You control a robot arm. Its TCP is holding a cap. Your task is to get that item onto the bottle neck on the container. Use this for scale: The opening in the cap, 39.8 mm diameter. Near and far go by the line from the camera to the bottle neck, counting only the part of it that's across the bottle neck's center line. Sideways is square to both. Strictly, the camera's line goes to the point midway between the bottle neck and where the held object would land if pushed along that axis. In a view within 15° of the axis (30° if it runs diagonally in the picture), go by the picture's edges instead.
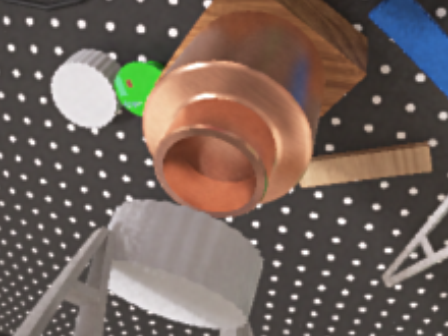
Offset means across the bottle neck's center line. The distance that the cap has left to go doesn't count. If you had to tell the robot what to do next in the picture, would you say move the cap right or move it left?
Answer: I'd say move it left.
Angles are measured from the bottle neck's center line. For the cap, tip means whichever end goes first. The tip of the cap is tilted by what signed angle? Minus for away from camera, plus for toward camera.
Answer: +16°
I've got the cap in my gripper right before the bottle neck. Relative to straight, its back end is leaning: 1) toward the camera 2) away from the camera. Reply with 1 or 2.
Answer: 2
